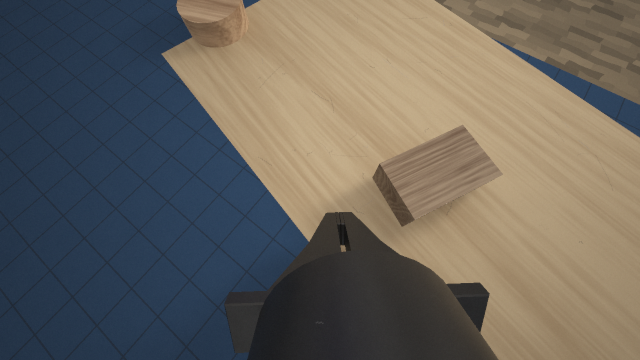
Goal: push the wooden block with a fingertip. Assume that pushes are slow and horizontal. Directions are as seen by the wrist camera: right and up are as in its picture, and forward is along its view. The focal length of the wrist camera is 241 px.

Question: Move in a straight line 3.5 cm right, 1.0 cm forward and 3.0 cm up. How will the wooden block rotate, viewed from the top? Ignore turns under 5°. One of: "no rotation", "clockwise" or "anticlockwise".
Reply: clockwise

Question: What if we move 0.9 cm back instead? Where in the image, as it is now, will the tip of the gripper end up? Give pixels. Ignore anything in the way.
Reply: [340, 224]

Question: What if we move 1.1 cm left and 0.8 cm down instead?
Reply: [321, 234]

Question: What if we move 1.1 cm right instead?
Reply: [357, 222]
